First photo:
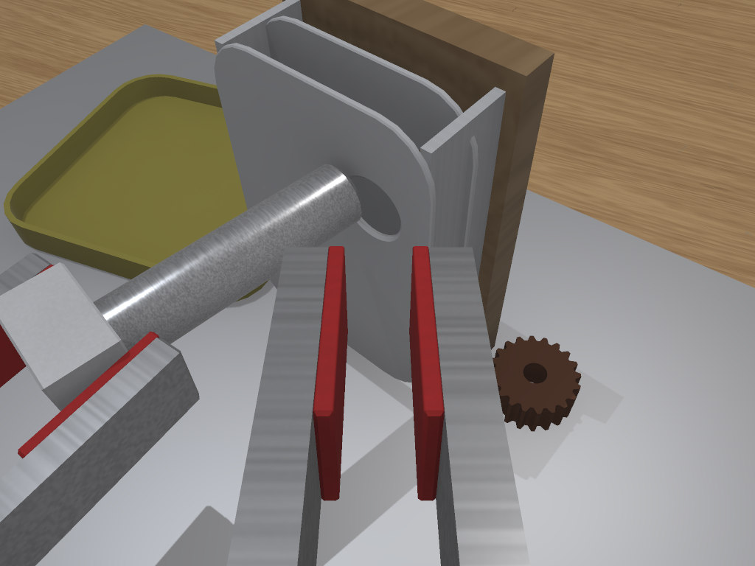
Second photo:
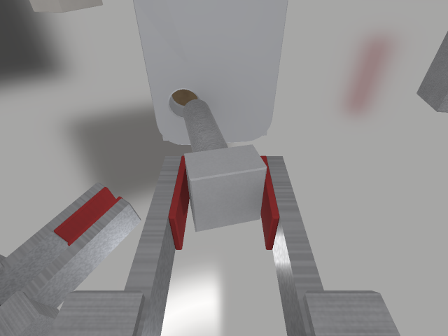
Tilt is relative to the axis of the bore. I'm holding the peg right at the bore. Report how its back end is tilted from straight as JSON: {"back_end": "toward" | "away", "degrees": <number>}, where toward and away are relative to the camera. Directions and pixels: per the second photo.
{"back_end": "toward", "degrees": 2}

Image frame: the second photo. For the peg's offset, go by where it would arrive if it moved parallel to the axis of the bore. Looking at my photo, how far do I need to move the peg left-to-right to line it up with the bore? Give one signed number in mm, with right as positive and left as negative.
-7.2 mm

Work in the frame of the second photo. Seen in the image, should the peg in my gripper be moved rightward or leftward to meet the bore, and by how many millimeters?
Leftward, 7.2 mm

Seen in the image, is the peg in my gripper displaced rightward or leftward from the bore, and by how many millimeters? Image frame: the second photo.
Rightward, 7.2 mm

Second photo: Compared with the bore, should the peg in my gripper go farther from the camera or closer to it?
It should go closer to the camera.

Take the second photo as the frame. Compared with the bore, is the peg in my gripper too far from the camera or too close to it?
It's too far from the camera.

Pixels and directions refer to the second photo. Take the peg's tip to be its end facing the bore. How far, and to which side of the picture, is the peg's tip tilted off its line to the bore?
8° to the left

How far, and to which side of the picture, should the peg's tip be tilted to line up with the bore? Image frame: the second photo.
8° to the right
